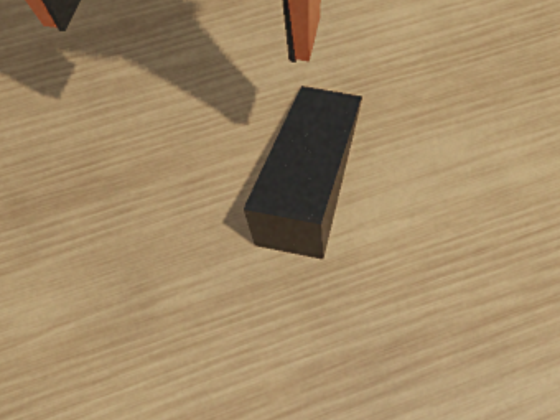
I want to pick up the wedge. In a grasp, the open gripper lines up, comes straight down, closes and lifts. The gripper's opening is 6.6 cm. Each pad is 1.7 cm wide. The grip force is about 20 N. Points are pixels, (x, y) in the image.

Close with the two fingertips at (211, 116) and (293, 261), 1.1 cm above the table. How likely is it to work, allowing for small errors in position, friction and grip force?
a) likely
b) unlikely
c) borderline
b
